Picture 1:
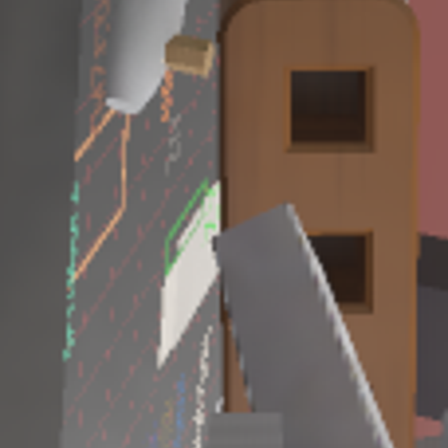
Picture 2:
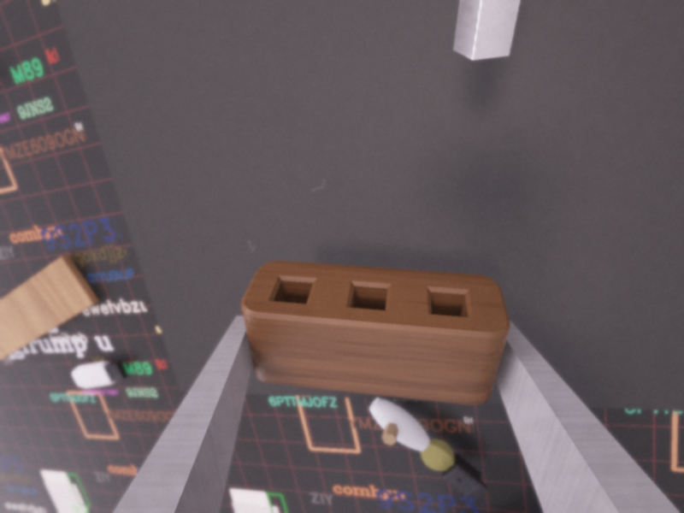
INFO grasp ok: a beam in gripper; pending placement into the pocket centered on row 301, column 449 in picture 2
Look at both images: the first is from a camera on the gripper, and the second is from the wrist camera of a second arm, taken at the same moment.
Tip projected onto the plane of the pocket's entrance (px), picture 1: (255, 114)
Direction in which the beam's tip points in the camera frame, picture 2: [0.03, 0.77, 0.63]
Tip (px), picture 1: (267, 257)
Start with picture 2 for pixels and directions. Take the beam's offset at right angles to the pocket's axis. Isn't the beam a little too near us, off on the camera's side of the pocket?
No
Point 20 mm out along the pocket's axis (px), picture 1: (336, 142)
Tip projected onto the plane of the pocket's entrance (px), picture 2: (445, 280)
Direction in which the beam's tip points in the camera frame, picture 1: [-0.08, -0.27, 0.96]
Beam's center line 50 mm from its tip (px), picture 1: (321, 426)
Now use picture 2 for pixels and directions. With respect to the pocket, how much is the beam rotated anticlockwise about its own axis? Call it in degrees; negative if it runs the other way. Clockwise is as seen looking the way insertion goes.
24.4
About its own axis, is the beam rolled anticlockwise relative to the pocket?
Yes
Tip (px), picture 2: (480, 52)
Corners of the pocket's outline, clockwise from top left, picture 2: (430, 288), (465, 291), (468, 314), (431, 311)
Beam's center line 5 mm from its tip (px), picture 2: (484, 29)
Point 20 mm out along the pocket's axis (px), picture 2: (457, 249)
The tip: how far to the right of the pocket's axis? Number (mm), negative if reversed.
-2
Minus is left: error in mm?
-2 mm
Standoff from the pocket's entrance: 70 mm
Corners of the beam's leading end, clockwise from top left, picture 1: (208, 238), (288, 200), (325, 276), (245, 313)
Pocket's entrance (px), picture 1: (329, 109)
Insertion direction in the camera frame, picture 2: [0.02, 0.82, 0.58]
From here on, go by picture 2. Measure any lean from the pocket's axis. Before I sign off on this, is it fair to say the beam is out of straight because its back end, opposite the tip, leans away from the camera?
No
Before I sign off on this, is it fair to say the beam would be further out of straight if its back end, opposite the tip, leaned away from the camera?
No
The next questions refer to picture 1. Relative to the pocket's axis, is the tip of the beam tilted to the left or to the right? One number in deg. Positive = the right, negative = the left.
-4.1
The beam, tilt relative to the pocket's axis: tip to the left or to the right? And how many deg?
Left, 4.1°
